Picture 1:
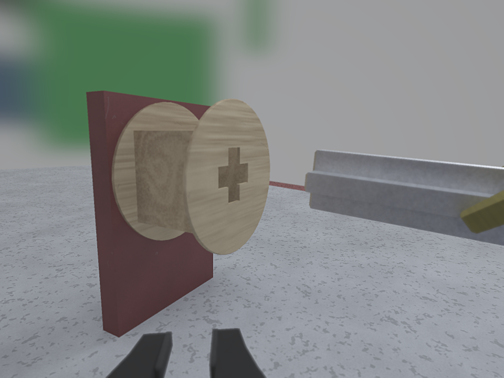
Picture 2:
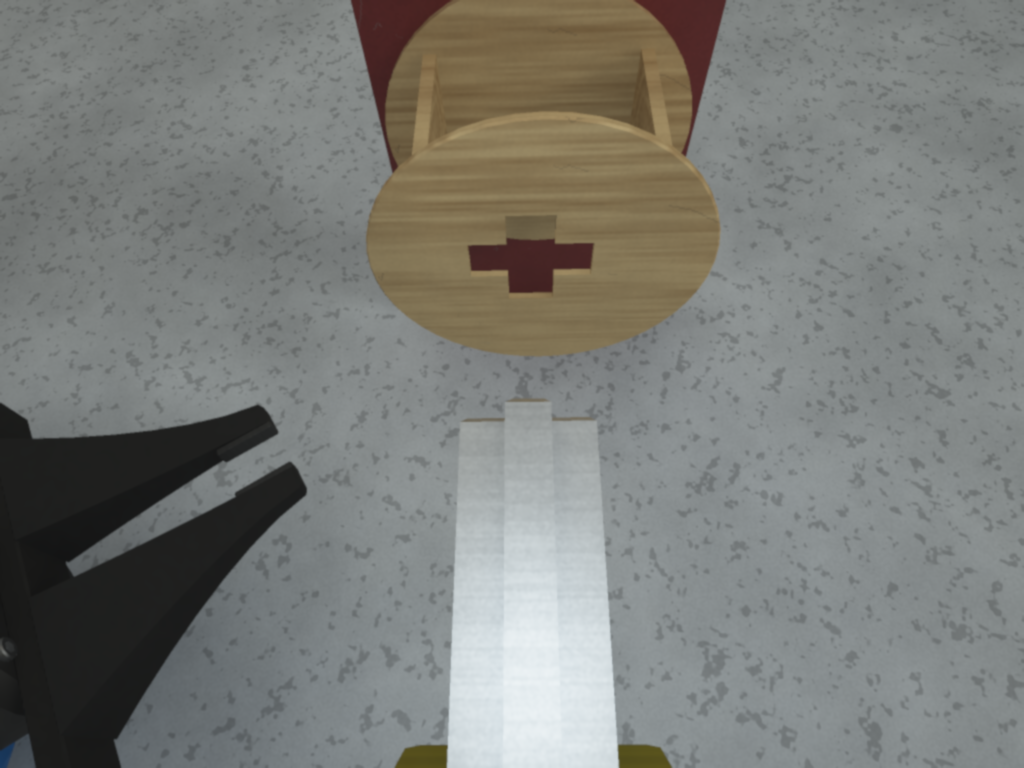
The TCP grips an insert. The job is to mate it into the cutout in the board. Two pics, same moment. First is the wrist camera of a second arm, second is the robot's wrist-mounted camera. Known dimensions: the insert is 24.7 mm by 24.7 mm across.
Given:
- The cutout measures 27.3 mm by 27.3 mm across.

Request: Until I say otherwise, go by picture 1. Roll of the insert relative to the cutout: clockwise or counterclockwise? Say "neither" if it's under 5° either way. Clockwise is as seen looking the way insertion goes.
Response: neither
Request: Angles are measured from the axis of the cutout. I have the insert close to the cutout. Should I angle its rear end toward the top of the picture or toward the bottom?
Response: Top
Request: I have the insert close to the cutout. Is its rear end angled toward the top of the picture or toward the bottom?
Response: Bottom
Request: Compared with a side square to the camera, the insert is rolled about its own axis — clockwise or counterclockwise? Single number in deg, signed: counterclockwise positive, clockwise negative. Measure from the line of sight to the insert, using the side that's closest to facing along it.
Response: 9
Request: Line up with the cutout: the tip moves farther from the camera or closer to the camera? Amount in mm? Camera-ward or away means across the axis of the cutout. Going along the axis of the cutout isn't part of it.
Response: Farther, 1 mm
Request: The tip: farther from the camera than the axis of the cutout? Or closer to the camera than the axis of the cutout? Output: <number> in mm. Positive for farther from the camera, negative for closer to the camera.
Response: -1
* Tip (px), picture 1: (313, 178)
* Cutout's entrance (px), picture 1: (234, 175)
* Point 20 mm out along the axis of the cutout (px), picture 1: (270, 178)
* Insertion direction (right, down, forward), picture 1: [-0.87, -0.09, 0.48]
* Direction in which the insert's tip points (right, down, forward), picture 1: [-0.87, -0.16, 0.47]
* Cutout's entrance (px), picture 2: (530, 260)
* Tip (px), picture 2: (528, 423)
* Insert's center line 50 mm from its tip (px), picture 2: (532, 725)
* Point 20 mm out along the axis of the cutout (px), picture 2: (532, 335)
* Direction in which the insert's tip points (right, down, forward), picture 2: [0.00, -0.90, 0.44]
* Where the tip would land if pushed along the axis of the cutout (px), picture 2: (525, 255)
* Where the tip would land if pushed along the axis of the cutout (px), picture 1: (233, 171)
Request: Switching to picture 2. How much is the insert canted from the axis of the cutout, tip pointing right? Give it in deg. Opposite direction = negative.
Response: 0
